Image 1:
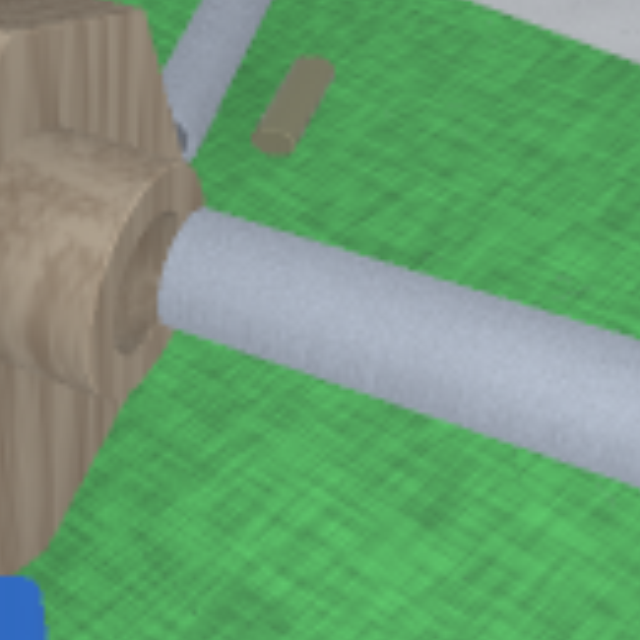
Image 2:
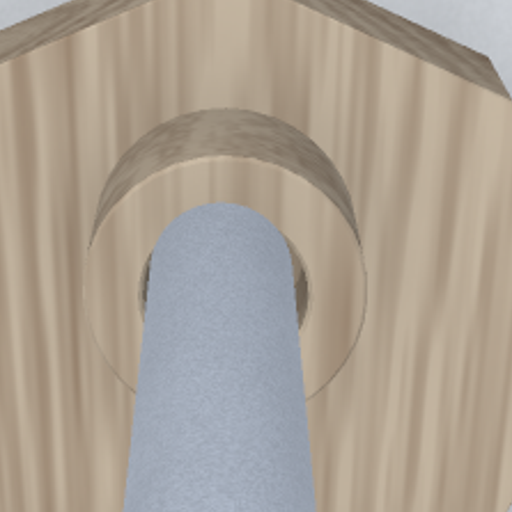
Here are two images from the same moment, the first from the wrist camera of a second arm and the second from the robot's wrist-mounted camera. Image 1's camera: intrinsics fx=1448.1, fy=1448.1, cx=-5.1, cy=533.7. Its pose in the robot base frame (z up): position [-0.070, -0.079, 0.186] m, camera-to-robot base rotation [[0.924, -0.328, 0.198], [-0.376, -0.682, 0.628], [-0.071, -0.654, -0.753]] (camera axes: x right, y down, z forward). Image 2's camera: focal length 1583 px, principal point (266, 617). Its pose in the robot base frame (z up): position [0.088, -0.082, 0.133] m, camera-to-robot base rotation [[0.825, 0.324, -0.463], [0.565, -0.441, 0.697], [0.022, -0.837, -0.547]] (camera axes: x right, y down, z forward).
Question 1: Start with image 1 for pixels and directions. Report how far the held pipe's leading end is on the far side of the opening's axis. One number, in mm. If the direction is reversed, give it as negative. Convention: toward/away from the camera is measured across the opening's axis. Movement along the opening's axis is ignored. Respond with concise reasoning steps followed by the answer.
Image 1: tip at (186, 267), opening at (149, 284)
Image 2: tip at (221, 271), opening at (225, 298)
Let g be the gap along the axis, d the offset away from image 1's camera, and s the offset downward in image 1
s ≈ -3.4 mm
In image 1 it looks 3.5 mm out along the axis: 0.93 g + 0.36 d = 3.5
In image 2 it looks -0.4 mm across the axis (right is positive): 0.73 d - 0.68 s = -0.4
Solving: g = 5.2 mm, d = -3.7 mm
So: -3.7

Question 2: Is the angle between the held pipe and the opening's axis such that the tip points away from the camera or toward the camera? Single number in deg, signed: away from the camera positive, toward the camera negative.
0

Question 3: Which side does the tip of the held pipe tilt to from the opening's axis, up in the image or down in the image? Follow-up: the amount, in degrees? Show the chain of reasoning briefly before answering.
Tip at (186, 267)
50 mm back along its center line: (603, 402)
If it were straight, that would be at (603, 402)
The difference has a component of 0.0 px up in the image
At about 9.56 px/mm, that's 0.0 / 9.56 = 0.0 mm
Its back end leans asin(0.0 / 50) = 0° that way
So: 0 deg

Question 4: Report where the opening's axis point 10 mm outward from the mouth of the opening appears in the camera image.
(221, 308)

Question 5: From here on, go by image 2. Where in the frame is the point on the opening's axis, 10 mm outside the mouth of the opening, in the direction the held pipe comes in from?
(225, 335)

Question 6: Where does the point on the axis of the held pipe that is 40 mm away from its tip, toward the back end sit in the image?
(220, 448)

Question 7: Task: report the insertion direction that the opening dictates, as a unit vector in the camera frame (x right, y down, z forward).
[-0.02, -0.55, 0.84]

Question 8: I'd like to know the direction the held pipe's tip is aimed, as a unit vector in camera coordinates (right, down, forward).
[-0.02, -0.55, 0.84]

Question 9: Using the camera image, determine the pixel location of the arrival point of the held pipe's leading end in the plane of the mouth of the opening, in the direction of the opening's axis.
(221, 253)

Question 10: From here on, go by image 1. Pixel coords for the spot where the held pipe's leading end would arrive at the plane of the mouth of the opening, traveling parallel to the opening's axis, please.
(148, 254)
